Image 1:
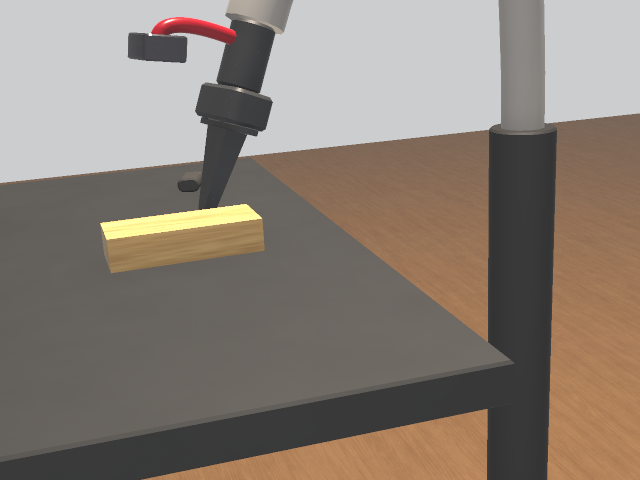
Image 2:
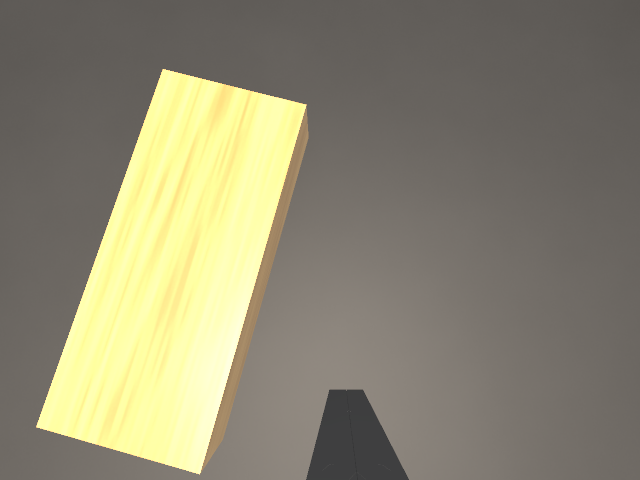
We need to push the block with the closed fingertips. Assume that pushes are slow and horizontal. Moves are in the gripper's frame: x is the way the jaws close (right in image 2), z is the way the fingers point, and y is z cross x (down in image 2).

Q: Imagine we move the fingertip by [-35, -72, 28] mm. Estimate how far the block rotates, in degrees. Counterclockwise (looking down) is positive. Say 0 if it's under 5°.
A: 16
